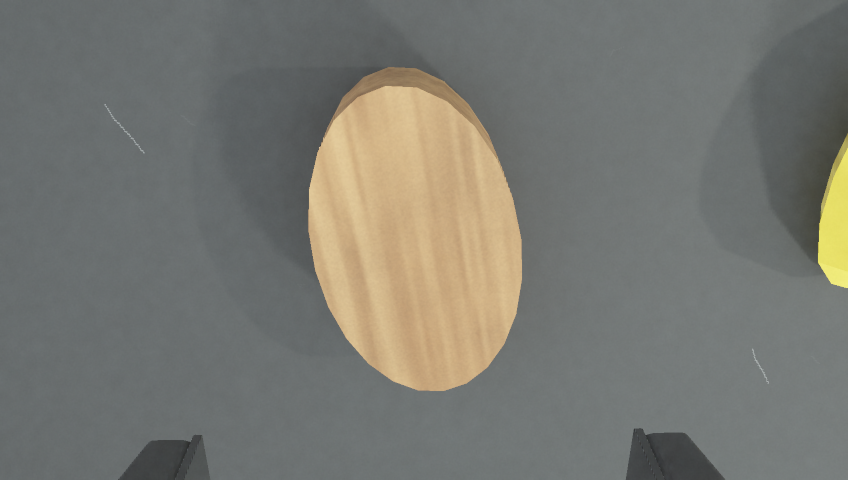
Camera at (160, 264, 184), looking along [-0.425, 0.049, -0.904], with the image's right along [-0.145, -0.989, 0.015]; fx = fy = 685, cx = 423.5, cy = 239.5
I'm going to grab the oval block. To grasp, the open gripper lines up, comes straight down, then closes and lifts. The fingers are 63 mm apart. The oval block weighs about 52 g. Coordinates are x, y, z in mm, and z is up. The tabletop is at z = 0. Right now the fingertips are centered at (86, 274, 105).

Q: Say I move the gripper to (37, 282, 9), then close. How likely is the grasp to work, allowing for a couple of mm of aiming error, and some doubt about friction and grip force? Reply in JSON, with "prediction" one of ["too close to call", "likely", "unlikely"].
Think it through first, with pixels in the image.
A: Open fingertips: (312, 364) and (516, 362)
Their height above the table: 9 mm
Way in: clear.
The fingers overlap it by 13 mm from their tips.
They only catch its edge, so the first finger pushes it aside.
Answer: {"prediction": "unlikely"}
